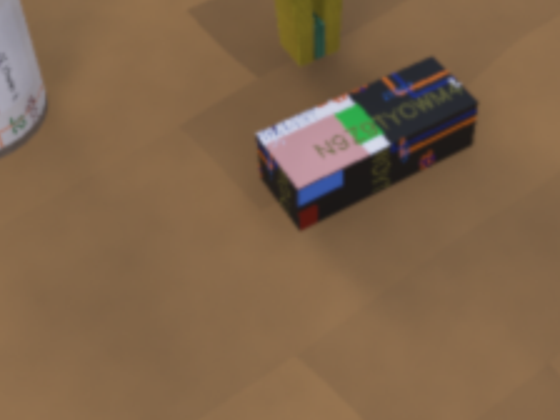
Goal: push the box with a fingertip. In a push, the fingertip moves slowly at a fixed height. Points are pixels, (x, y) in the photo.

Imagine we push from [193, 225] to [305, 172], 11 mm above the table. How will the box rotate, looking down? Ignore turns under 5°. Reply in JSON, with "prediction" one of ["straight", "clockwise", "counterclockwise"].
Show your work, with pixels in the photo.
In the photo, it goes mostly right.
The center of mass is at [369, 139].
The push's line passes through the center of mass.
Pushing right, through the center of mass, slides it with almost no turn.
Answer: {"prediction": "straight"}
